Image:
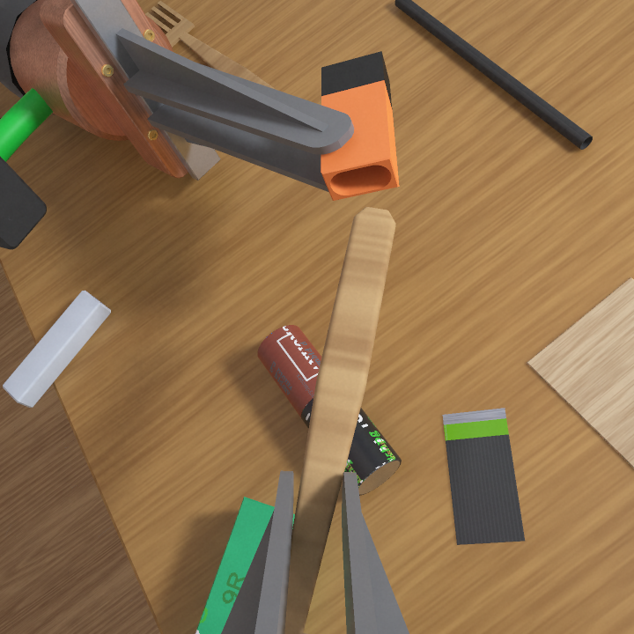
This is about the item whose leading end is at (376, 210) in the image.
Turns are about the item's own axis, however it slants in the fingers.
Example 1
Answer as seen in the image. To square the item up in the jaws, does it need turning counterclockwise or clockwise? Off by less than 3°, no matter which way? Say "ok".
ok

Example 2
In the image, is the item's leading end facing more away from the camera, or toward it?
away

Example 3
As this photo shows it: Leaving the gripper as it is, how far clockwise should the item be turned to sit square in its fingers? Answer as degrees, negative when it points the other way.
0
